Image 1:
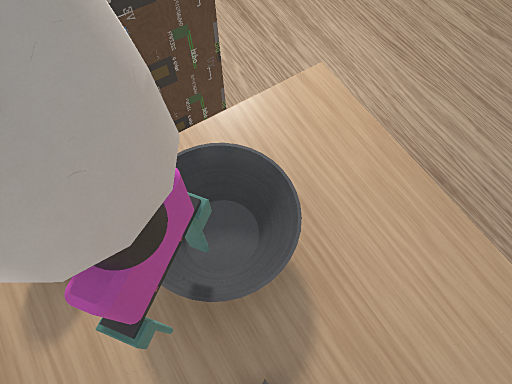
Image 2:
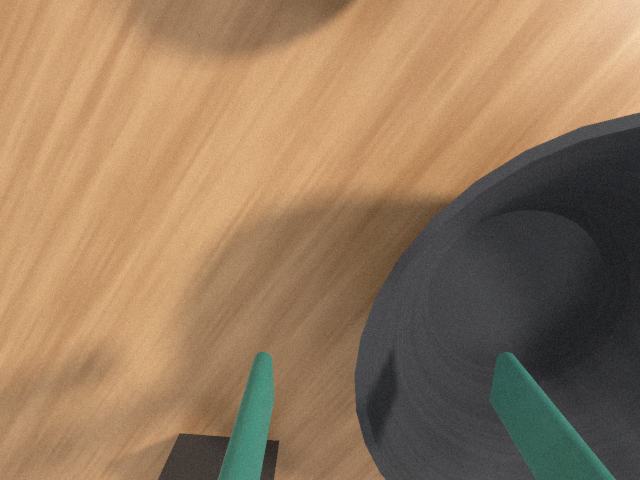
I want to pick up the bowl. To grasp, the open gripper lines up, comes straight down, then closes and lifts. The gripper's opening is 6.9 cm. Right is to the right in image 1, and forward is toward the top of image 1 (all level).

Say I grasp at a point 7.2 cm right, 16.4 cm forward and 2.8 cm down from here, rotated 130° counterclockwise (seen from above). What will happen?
A finger hits the bowl on the way in.
